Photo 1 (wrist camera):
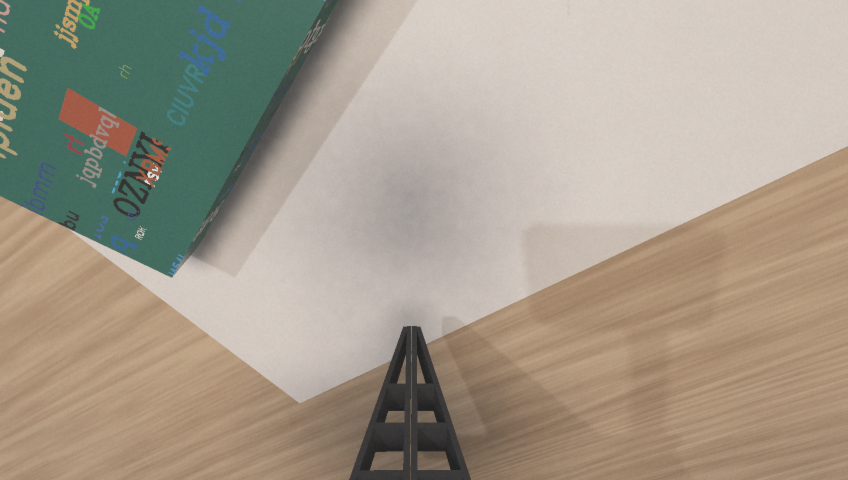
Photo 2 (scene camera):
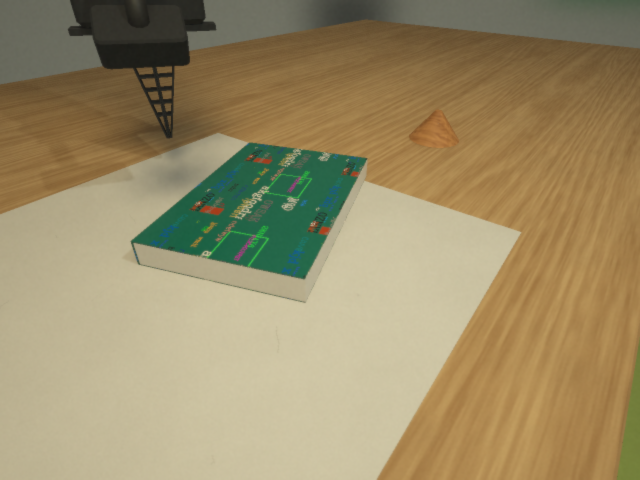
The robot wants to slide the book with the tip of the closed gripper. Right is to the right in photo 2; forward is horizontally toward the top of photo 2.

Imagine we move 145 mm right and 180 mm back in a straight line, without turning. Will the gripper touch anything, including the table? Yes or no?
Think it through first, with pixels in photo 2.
Path of the gripper's tip: (169, 136) to (299, 234)
Height above the table: 31 mm to 31 mm
Nothing is in the way.
Answer: No
